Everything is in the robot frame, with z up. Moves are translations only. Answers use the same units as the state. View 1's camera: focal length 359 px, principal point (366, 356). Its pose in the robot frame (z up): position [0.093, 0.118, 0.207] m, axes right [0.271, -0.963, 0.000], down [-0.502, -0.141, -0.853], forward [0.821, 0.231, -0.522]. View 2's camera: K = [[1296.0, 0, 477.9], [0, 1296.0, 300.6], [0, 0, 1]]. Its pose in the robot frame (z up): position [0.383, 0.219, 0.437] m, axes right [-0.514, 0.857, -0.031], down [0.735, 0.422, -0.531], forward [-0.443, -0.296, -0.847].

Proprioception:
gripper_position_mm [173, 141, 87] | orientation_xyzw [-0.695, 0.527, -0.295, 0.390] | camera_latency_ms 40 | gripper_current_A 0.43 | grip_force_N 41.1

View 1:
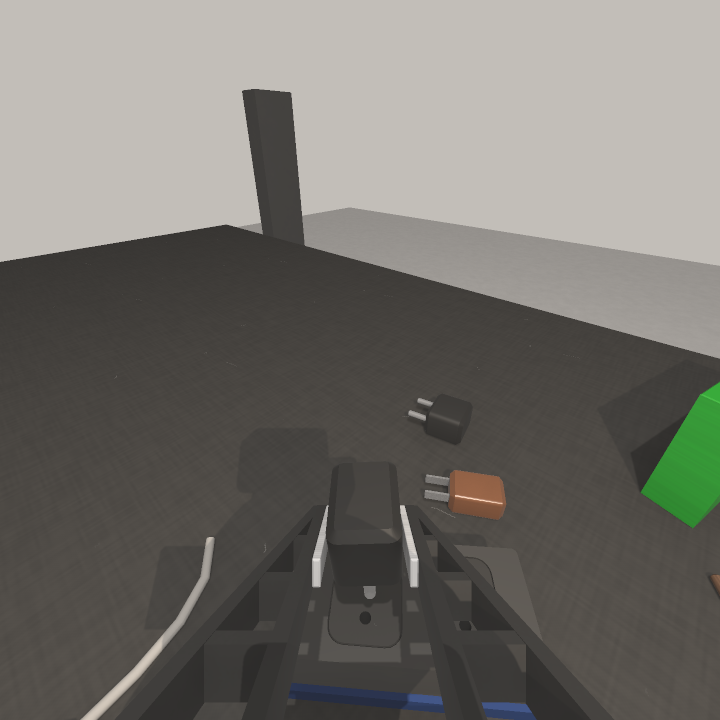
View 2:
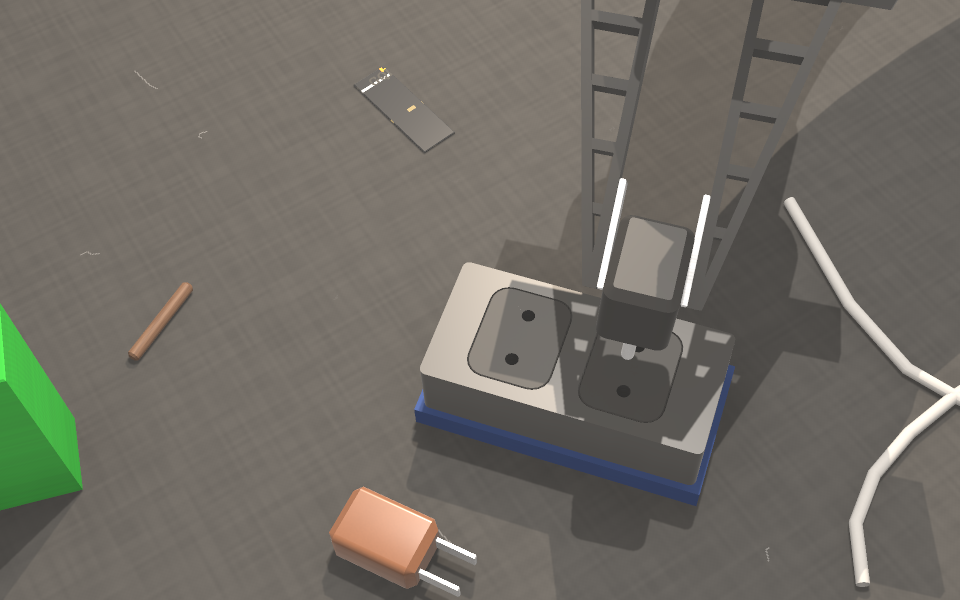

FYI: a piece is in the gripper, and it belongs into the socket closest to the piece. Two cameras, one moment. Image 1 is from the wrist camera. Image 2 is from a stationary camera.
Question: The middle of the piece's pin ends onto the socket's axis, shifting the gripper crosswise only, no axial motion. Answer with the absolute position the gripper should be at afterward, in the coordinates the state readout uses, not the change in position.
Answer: [174, 143, 87]
